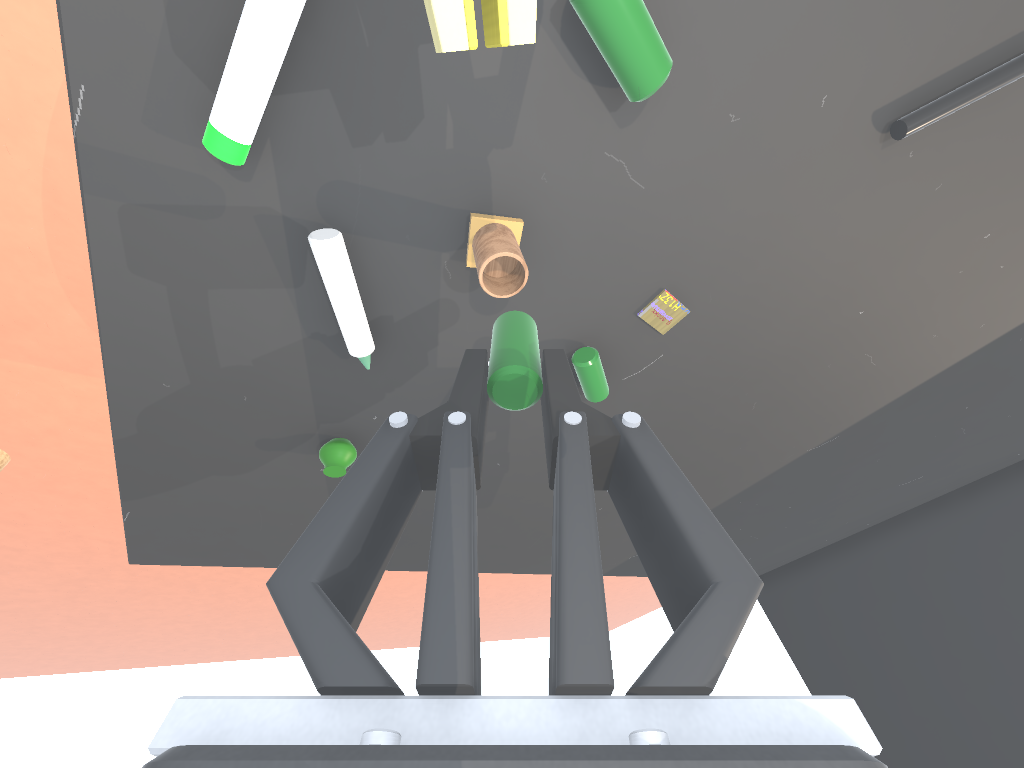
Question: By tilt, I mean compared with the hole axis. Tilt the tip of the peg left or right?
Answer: Left

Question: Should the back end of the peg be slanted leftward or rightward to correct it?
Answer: It should be slanted rightward.

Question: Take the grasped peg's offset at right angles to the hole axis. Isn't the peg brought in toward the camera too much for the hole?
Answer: No

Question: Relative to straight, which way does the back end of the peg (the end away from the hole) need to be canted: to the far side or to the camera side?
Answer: Far side

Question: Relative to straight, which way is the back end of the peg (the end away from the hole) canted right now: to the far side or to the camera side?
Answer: Camera side
